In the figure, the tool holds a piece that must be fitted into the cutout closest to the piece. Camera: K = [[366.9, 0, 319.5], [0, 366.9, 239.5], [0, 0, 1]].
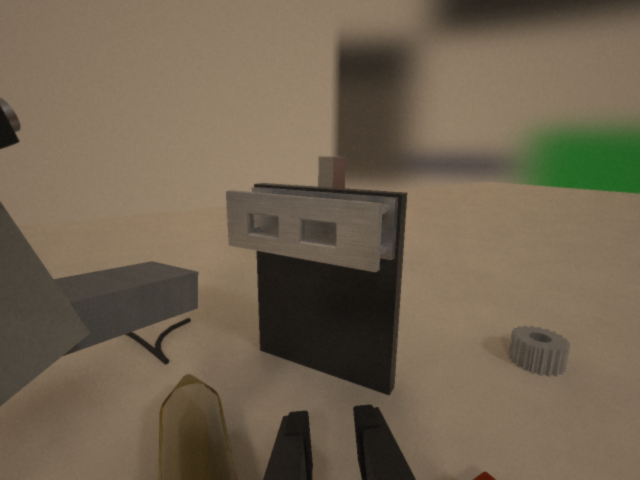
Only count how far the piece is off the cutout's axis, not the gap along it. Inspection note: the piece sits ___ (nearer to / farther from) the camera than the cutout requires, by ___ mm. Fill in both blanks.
Nearer to, 2.3 mm

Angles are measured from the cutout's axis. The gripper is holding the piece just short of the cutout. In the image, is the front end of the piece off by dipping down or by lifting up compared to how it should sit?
down

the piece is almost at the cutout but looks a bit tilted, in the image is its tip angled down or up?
its tip is angled down.

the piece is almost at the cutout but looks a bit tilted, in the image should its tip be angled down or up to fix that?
its tip should be angled up.

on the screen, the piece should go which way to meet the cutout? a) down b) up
a

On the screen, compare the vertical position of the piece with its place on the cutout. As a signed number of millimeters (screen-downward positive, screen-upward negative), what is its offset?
-1.0 mm

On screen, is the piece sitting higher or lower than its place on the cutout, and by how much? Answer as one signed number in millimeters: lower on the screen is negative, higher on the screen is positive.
+1.0 mm

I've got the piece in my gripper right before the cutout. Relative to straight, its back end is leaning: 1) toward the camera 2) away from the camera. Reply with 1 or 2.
1

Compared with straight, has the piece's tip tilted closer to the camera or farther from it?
Farther from the camera.
